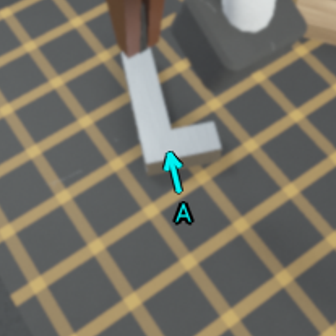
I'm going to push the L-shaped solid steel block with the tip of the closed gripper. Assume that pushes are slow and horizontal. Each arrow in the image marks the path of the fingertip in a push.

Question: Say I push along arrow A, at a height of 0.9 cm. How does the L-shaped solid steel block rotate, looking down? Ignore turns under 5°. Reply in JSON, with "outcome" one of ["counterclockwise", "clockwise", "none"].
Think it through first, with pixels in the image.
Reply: The push goes from (178, 190) to (169, 154).
In the image, it goes mostly up.
The center of mass is at (159, 117).
The push's line passes through the center of mass.
Pushing up, through the center of mass, slides it with almost no turn.
Answer: {"outcome": "none"}
